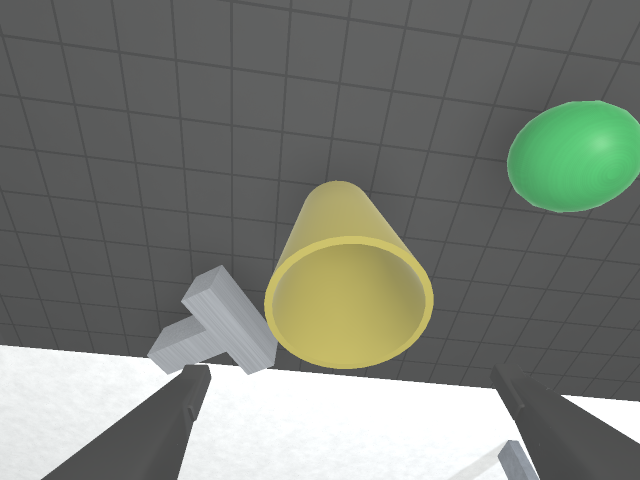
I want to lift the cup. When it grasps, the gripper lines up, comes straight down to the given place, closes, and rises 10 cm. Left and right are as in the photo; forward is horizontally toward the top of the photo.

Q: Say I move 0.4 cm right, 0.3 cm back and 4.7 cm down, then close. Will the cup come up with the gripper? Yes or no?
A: Yes

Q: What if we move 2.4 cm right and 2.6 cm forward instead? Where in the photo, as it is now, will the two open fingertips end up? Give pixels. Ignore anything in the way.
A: (273, 313) and (589, 313)

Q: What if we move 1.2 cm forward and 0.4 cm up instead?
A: (201, 354) and (505, 353)

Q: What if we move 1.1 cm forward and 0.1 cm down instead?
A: (206, 344) and (498, 344)

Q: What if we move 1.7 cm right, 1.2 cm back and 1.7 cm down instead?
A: (268, 356) and (503, 355)

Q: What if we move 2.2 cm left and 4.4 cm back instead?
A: (174, 444) and (409, 443)

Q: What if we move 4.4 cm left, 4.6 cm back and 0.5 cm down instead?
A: (130, 435) and (356, 435)
